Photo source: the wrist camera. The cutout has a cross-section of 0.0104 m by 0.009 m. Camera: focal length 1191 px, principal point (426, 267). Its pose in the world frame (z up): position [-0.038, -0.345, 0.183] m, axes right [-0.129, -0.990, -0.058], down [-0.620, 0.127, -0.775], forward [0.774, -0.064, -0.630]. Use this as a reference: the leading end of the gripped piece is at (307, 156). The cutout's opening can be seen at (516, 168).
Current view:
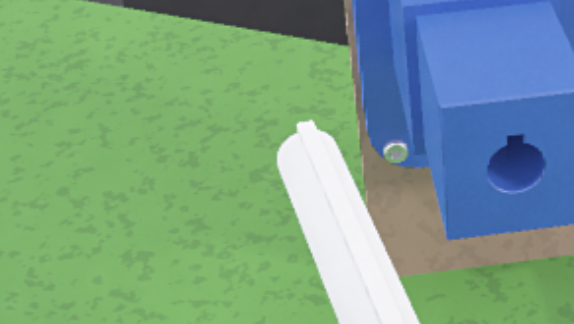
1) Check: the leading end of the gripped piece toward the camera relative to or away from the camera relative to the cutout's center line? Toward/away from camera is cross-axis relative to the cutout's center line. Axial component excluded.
Toward
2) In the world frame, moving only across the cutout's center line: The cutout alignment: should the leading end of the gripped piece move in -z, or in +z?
-z
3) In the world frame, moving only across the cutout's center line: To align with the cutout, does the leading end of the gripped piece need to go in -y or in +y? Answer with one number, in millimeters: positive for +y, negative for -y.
-31.2
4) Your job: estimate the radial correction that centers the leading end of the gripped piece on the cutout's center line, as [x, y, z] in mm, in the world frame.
[0.0, -31.2, -12.5]
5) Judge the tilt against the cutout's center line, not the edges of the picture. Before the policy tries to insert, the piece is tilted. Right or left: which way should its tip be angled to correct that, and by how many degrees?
Right, 10 degrees
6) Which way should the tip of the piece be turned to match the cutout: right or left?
Right
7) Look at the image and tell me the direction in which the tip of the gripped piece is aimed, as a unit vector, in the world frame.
[0.98, 0.18, 0.06]
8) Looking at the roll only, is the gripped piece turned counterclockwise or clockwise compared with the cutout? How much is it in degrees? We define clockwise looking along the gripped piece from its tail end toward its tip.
Clockwise, 3°
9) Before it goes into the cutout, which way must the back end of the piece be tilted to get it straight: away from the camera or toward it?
The back end must be tilted 5° toward the camera.
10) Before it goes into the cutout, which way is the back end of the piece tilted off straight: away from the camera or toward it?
The back end is tilted 5° away from the camera.
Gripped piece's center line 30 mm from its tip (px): (366, 295)
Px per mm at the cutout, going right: 6.5
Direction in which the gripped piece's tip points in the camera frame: [-0.31, -0.63, 0.71]
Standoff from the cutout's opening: 8.8 mm
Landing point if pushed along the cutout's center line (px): (304, 123)
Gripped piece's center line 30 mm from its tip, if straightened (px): (320, 292)
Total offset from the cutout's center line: 33.6 mm
